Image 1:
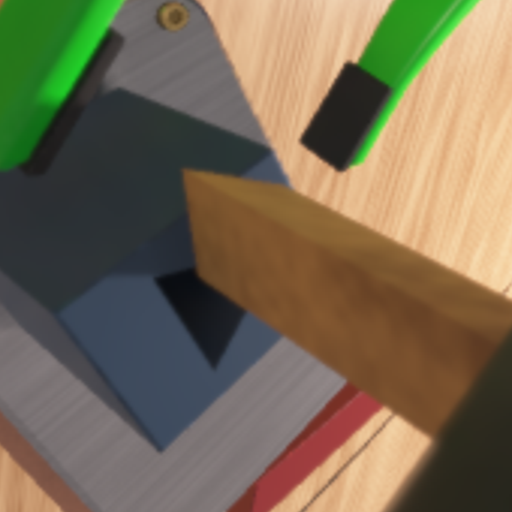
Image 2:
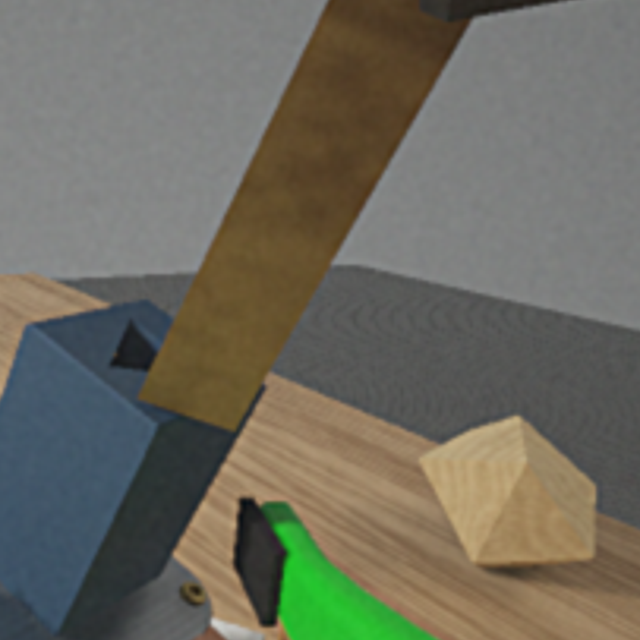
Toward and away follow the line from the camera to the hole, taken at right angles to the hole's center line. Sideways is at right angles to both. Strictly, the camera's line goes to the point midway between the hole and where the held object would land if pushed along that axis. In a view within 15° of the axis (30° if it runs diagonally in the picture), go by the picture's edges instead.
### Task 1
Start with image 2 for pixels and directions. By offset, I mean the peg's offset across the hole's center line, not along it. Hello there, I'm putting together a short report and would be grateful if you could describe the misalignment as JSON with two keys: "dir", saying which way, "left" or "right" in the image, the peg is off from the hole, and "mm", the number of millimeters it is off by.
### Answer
{"dir": "right", "mm": 6.1}

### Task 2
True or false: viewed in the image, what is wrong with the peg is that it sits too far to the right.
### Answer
True

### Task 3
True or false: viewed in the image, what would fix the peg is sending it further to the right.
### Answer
False

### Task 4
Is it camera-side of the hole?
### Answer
Yes.

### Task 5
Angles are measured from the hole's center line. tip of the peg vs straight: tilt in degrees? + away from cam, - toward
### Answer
-2°

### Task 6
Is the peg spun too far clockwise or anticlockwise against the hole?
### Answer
clockwise

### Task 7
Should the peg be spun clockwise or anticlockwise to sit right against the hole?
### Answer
anticlockwise

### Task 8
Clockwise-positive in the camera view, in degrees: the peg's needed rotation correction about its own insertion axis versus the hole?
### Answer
-18°
